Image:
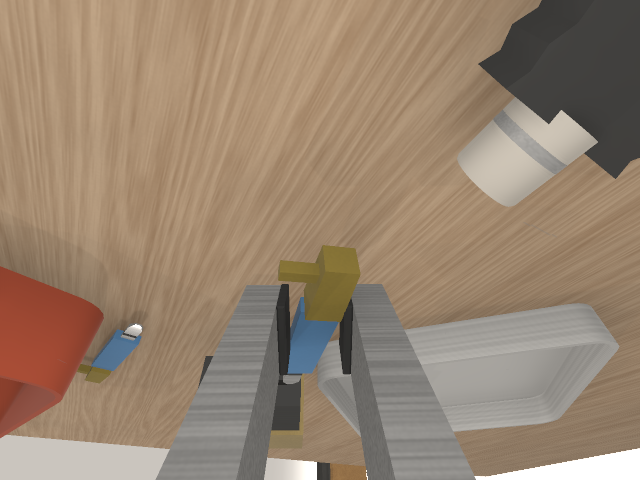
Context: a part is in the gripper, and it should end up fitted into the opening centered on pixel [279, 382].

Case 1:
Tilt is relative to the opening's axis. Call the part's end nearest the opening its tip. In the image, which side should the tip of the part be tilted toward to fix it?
Right
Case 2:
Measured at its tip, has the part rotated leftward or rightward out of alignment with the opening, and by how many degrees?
Leftward, 9°
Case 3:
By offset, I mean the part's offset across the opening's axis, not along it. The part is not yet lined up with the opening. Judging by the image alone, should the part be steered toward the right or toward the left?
Toward the left
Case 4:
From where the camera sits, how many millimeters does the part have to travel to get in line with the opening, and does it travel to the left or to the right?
4.3 mm, to the left
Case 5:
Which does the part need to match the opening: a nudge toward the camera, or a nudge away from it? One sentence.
It needs a nudge away from the camera.
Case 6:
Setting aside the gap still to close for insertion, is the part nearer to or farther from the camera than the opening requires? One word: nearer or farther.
nearer
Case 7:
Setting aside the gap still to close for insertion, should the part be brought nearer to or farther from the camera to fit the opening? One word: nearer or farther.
farther
